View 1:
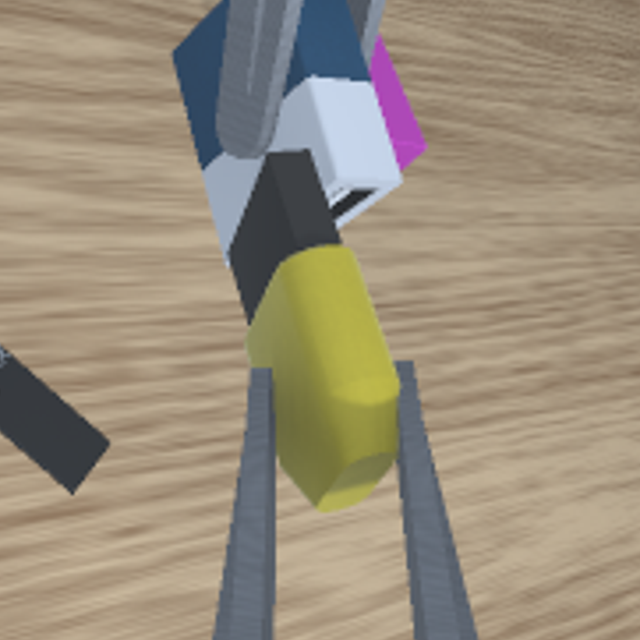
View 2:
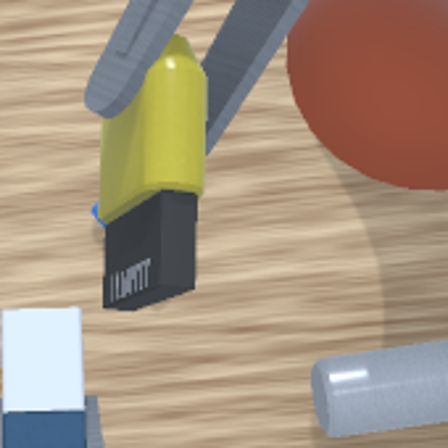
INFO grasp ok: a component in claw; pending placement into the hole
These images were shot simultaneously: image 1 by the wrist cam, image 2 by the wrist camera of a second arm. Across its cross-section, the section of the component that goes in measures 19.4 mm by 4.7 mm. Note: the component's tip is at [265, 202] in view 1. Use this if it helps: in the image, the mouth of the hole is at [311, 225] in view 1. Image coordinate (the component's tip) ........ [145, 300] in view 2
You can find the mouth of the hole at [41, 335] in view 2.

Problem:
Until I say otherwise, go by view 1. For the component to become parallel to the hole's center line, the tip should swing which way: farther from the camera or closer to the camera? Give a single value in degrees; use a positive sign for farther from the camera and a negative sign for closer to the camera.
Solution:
-9
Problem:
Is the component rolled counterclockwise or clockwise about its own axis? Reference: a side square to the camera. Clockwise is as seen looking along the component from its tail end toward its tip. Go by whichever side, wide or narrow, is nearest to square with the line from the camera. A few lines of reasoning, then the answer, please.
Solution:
Across its tip, its midline runs from [245, 204] to [286, 200]
Square to the camera, that would run from [244, 209] to [286, 195]
So it's rolled about 23° clockwise
Final answer: Clockwise
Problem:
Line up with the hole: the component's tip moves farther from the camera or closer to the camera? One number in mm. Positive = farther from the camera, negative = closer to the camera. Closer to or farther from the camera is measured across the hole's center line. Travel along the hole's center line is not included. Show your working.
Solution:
View 1: tip at [265, 202], hole at [311, 225]
View 2: tip at [145, 300], hole at [41, 335]
Let g be the gap along the axis, d the offset away from view 1's camera, and s the offset to the right in view 1
s ≈ -4.3 mm
In view 1 it looks -3.7 mm out along the axis: 0.94 g + 0.33 d = -3.7
In view 2 it looks 13.4 mm across the axis (right is positive): -0.64 d - 0.76 s = 13.4
Solving: g = 1.6 mm, d = -15.8 mm
Final answer: 15.8
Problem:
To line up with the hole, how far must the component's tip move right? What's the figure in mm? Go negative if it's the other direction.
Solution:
4.3
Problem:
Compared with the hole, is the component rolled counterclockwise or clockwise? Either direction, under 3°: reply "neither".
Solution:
Counterclockwise
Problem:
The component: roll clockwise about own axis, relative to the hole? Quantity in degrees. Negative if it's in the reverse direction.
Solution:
-17
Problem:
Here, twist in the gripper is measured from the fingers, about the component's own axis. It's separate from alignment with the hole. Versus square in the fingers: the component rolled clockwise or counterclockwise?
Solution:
Clockwise
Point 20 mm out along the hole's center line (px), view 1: [355, 382]
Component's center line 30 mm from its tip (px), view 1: [347, 457]
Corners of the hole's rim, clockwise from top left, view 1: [248, 258], [342, 187], [378, 188], [283, 258]
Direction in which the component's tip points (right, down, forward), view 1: [-0.30, -0.84, 0.45]
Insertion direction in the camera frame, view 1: [-0.27, -0.91, 0.30]
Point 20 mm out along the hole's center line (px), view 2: [38, 200]
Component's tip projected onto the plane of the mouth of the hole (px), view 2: [146, 312]
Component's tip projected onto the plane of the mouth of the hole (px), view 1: [261, 188]
